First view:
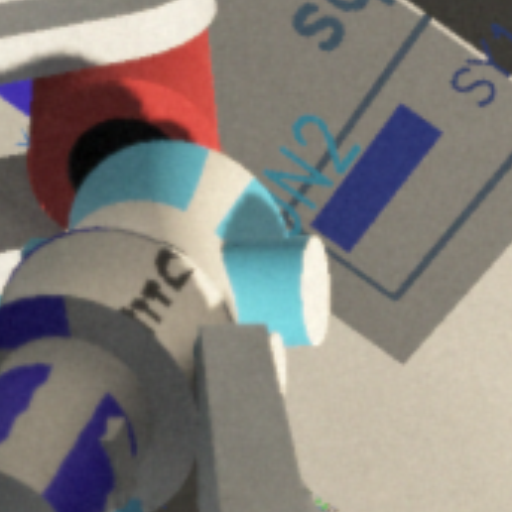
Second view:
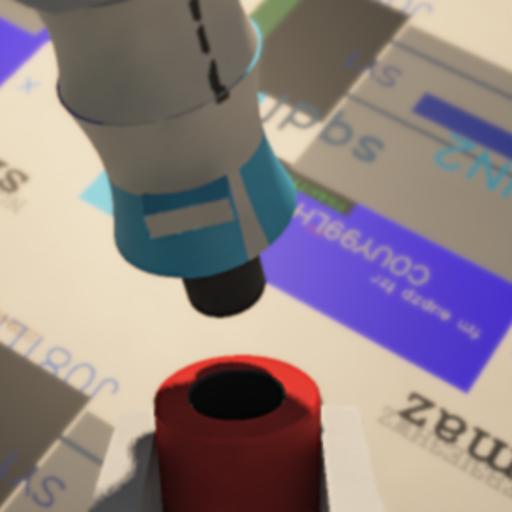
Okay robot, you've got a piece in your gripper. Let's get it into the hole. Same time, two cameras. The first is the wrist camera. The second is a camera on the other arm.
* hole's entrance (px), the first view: (123, 167)
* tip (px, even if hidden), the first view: (210, 198)
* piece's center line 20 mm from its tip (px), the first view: (144, 301)
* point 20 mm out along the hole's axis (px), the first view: (126, 297)
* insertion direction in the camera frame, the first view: [-0.02, -0.57, 0.82]
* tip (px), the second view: (227, 291)
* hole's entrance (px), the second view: (236, 394)
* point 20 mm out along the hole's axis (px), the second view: (228, 207)
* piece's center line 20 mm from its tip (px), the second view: (178, 129)
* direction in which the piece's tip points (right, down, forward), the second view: [0.21, 0.65, 0.73]
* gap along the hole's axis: 0.79 cm
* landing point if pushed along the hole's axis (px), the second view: (230, 358)
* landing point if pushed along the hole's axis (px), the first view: (206, 150)

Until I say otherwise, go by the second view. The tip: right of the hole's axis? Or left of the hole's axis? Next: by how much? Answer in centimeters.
left, 0.04 cm

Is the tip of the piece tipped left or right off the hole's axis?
right

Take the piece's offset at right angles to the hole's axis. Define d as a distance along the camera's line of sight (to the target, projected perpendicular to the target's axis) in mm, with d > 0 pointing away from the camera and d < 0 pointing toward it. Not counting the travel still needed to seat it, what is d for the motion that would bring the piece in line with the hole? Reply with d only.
-7.4

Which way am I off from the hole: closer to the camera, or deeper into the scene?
Deeper into the scene.

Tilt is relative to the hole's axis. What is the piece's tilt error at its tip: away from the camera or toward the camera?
The tip is off by 16° away from the camera.

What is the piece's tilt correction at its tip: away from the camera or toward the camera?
The tip needs 16° toward the camera.
